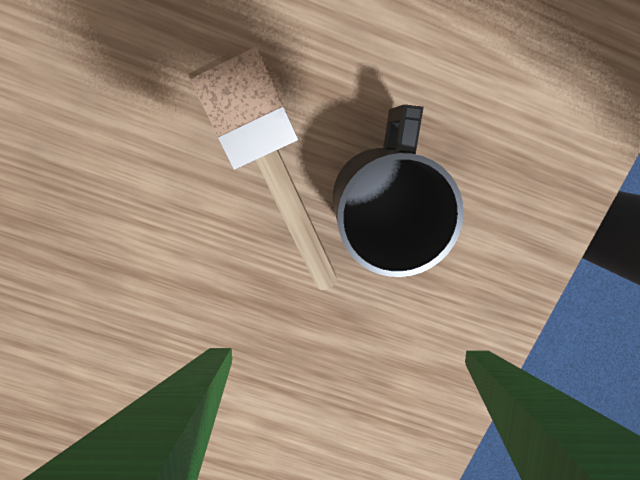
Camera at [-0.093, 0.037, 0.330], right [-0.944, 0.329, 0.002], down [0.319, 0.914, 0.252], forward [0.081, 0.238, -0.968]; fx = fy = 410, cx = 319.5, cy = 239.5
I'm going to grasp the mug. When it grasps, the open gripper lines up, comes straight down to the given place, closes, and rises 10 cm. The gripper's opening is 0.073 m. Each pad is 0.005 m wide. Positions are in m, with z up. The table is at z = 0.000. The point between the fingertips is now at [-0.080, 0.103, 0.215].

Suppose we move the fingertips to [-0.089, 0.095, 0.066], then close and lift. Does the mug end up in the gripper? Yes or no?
Yes
